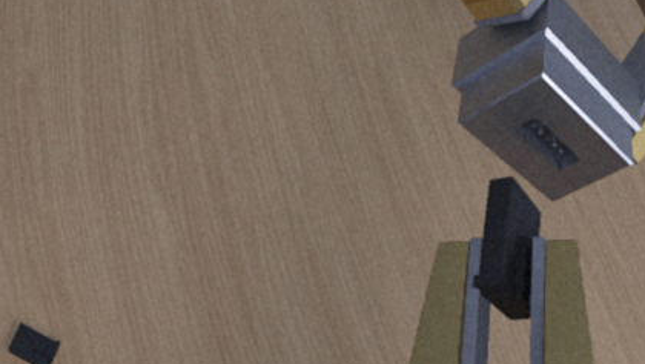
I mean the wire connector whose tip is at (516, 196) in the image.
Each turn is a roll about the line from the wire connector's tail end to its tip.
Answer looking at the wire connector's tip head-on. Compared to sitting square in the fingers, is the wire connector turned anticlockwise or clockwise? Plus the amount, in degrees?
clockwise, 19 degrees
